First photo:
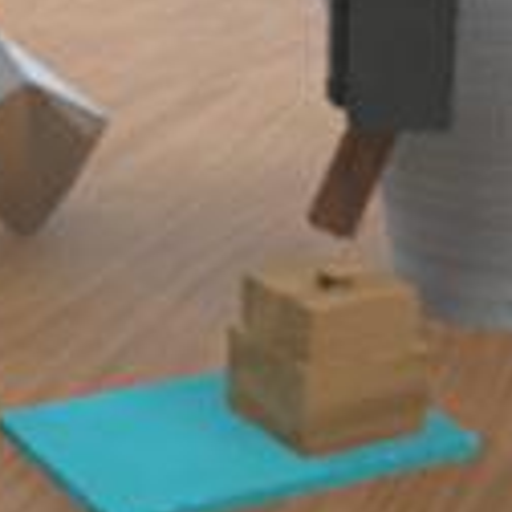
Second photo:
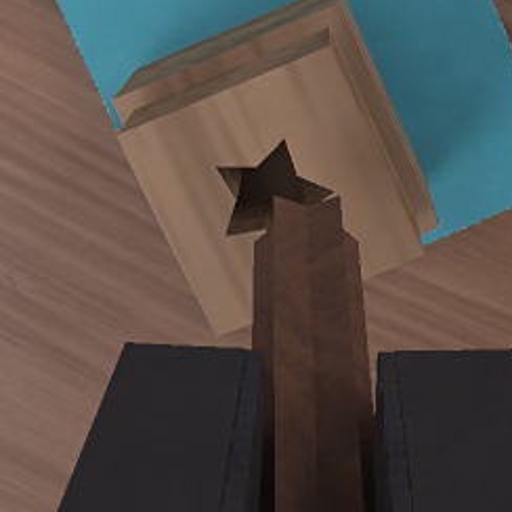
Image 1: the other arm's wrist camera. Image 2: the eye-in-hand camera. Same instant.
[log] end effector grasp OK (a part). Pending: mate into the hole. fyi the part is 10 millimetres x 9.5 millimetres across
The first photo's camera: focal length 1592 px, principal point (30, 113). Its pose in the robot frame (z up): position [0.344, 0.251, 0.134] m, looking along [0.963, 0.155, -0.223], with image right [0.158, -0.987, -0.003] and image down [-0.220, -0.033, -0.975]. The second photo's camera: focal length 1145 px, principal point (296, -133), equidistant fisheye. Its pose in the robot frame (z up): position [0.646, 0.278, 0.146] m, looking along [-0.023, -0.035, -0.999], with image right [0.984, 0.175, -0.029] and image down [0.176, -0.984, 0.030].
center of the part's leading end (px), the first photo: (328, 230)
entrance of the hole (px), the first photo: (329, 281)
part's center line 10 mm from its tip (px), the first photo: (348, 184)
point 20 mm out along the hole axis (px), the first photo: (333, 183)
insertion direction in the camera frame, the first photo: [0.00, 0.97, 0.22]
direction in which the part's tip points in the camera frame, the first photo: [-0.36, 0.92, 0.16]
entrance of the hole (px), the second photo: (271, 197)
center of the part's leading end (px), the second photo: (306, 229)
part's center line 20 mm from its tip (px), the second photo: (312, 386)
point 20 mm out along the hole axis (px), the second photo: (259, 268)
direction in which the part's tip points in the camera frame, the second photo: [-0.02, -0.40, 0.92]
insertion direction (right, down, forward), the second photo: [0.03, -0.03, 1.00]
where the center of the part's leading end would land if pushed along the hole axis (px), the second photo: (308, 199)
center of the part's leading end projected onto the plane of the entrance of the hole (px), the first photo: (326, 275)
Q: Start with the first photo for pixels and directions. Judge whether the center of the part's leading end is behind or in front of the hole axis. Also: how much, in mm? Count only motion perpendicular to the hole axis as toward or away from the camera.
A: 3.7 mm behind
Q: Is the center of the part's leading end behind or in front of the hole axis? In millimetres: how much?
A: 3.7 mm behind
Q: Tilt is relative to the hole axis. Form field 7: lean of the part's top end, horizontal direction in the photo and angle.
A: Right, 20.5°
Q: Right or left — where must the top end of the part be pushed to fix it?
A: It must be pushed to the left.
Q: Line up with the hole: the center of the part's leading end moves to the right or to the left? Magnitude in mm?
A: 0.7 mm right
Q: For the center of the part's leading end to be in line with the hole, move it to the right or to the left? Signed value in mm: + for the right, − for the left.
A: 0.7
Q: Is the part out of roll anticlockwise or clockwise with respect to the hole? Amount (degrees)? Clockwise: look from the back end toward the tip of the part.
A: 24.7 degrees clockwise
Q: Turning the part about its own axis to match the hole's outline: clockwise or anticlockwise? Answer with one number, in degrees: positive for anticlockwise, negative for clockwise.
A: 24.7
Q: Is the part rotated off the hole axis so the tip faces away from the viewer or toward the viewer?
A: toward
